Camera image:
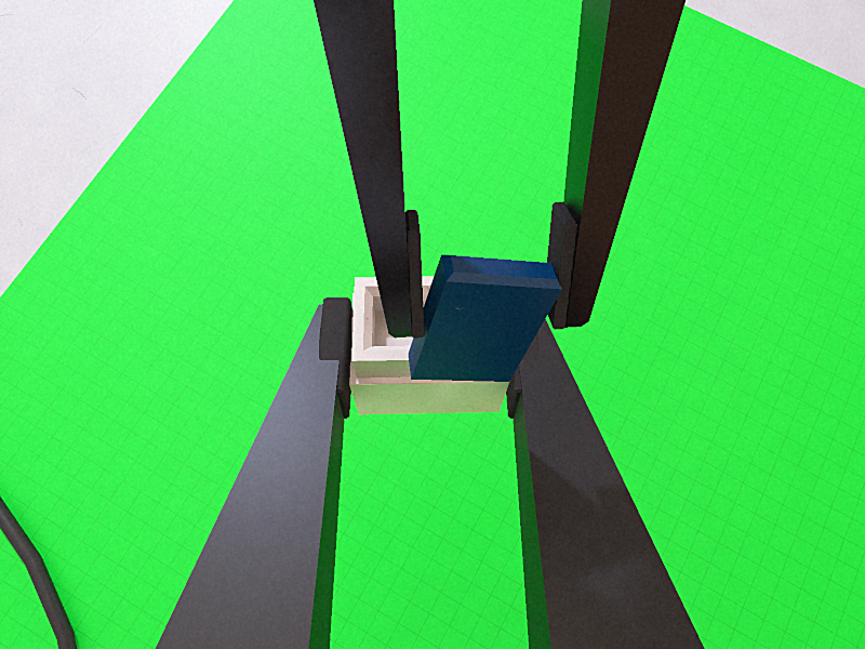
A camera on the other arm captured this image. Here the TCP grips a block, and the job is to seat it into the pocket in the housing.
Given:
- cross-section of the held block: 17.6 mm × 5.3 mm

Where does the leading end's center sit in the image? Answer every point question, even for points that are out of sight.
(457, 371)
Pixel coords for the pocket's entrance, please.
(428, 316)
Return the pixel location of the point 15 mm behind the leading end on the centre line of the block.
(481, 316)
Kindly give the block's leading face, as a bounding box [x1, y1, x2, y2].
[412, 362, 500, 380]
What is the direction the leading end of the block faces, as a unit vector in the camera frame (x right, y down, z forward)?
[-0.22, 0.63, 0.74]
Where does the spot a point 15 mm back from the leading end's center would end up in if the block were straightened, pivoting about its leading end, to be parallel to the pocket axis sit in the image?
(462, 335)
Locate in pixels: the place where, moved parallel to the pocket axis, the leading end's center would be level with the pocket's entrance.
(453, 401)
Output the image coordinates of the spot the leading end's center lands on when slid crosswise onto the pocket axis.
(429, 278)
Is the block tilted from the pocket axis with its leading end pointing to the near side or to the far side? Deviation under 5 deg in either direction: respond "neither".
near side
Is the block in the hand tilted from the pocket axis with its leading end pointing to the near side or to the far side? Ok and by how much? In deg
near side, 15 deg
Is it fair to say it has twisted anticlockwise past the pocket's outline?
Yes
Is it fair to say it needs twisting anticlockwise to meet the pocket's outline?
No
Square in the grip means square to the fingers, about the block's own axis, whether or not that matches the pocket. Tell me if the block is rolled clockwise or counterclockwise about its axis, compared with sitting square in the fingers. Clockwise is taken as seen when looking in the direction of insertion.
counterclockwise
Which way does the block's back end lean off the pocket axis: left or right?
right
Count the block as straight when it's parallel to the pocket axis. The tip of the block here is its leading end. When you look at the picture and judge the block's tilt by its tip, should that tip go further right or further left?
The tip should go further right.
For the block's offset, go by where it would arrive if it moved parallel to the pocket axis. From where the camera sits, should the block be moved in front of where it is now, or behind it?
behind
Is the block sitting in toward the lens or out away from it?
in
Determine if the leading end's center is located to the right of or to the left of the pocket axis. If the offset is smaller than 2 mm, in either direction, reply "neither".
right
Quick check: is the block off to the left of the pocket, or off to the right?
It's off to the right.
